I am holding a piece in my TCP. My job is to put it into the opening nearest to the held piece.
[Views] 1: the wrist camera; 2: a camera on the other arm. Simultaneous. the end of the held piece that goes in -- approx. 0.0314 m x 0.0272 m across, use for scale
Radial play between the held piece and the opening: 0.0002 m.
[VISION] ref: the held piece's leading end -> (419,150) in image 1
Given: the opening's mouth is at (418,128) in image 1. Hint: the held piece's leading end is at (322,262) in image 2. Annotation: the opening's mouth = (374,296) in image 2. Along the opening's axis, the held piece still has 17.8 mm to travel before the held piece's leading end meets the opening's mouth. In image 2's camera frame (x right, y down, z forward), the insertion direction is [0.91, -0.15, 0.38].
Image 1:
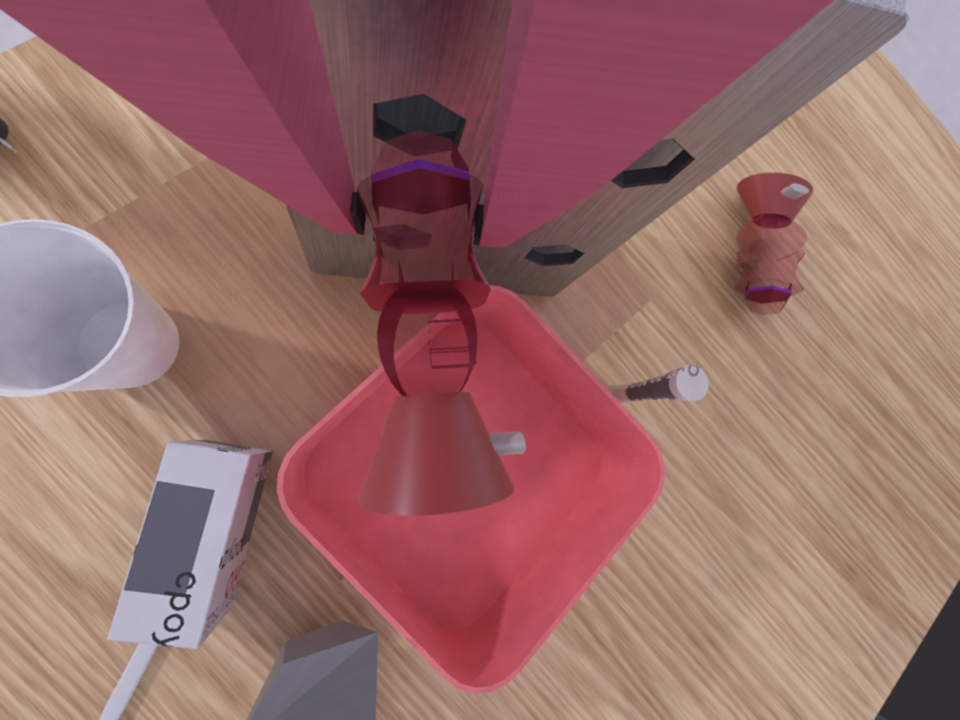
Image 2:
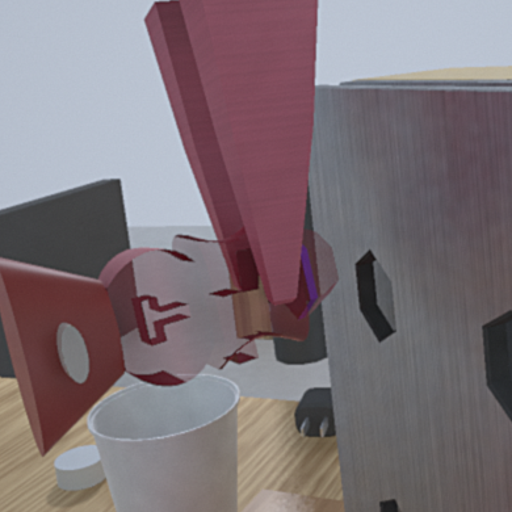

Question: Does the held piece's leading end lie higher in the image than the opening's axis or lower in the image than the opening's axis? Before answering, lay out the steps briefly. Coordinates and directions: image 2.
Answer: Tip at (322,262), opening at (374,296)
Gap along the axis ≈ 17.8 mm
Pushed straight in, it lands at (370,252)
Its miss has a component of 43.8 px toward the top of the picture
Scale that way ≈ 2.92 px/mm
Offset = 43.8 / 2.92 = 15.0 mm
Answer: higher
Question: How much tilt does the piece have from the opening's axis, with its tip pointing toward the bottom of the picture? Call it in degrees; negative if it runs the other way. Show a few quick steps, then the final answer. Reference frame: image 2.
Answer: Tip at (322,262)
50 mm back along its center line: (182,305)
If it were straight, that would be at (175,293)
The difference has a component of 13.5 px toward the bottom of the picture
At about 3.24 px/mm, that's 13.5 / 3.24 = 4.2 mm
Its rear end leans asin(4.2 / 50) = 5° that way, so its tip points toward the top of the picture
Answer: -5
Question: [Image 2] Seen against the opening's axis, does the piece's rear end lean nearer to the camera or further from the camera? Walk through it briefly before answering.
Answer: If it were straight, the piece would be seen about 70° from end-on
It's seen about 65° from end-on
Its rear end leans 70 - 65 = 5° nearer to the camera, so its tip points further from the camera
Answer: nearer
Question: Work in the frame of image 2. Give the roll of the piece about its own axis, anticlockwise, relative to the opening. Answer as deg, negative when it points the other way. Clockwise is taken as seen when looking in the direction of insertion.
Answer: 8
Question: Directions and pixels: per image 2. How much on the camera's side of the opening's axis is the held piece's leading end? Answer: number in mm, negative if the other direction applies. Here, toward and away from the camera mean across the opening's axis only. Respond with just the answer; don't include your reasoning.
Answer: 4.7
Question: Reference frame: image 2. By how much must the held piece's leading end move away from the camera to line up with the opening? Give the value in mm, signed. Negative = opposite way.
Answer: 4.7
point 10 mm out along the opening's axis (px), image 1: (416,155)
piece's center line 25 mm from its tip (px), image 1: (424,232)
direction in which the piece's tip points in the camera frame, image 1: [-0.06, -0.99, 0.09]
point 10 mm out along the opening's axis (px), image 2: (348,302)
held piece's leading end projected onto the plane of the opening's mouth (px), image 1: (423,96)
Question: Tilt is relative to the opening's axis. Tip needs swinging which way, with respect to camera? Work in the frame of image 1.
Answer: Away from the camera.
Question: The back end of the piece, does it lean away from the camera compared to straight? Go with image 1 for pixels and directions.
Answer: Yes
